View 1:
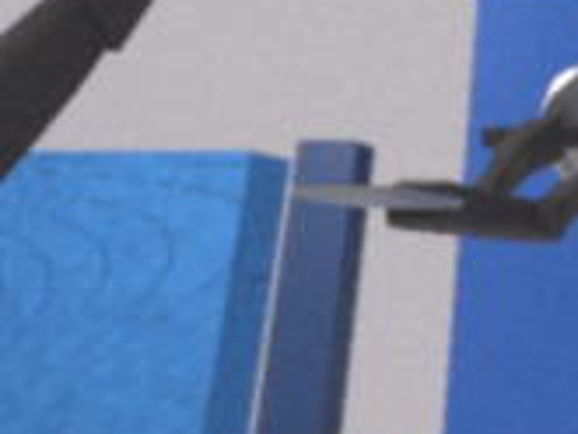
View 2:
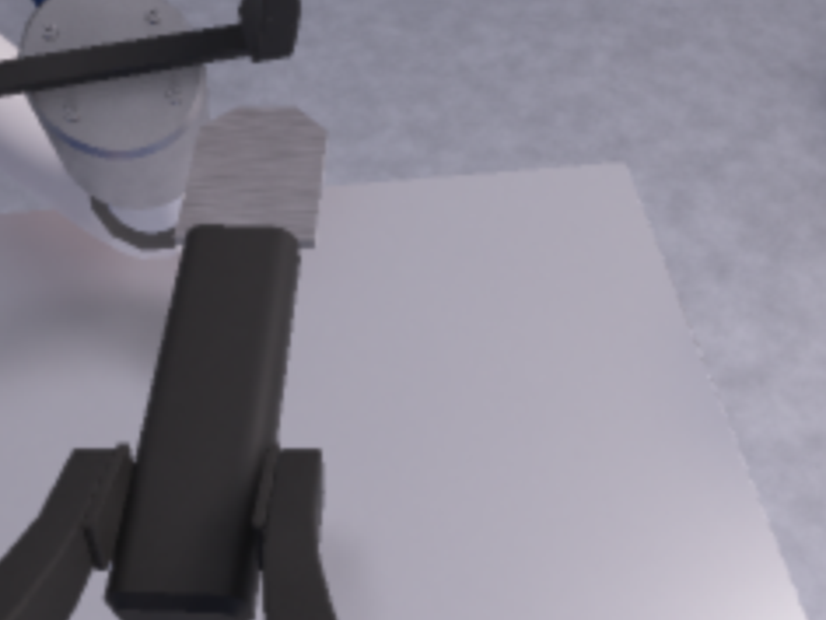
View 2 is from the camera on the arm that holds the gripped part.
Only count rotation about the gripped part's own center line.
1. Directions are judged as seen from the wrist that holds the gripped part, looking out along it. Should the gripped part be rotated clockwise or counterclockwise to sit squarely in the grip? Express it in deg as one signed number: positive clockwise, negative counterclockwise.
0
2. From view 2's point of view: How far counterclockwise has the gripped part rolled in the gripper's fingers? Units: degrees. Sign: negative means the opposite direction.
0
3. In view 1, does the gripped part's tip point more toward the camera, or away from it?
toward
